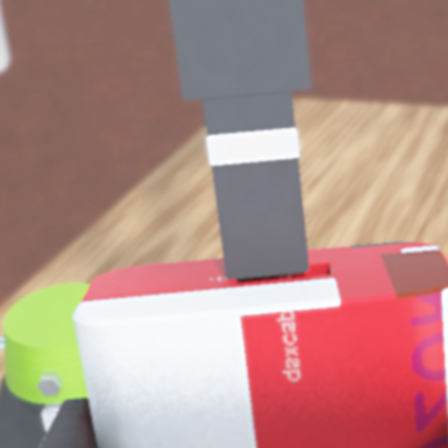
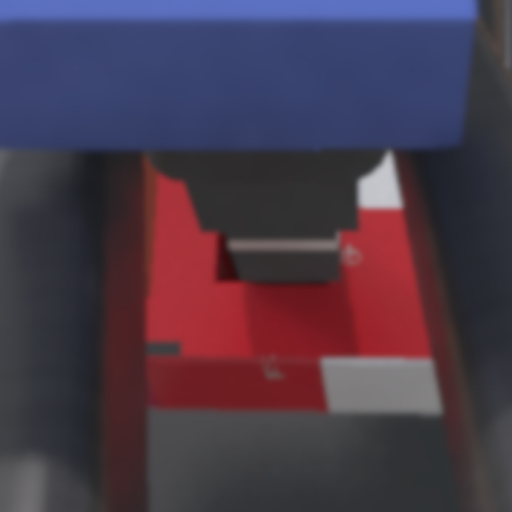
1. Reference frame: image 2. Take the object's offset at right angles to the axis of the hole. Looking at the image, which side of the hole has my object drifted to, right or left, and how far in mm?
Right, 1 mm
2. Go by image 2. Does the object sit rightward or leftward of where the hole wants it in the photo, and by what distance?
Rightward, 1 mm
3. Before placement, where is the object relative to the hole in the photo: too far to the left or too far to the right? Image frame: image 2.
It's too far to the right.
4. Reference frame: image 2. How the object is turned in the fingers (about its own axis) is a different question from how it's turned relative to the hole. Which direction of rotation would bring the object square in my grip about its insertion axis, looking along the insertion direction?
Counterclockwise
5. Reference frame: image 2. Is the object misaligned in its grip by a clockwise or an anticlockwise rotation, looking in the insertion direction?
Clockwise
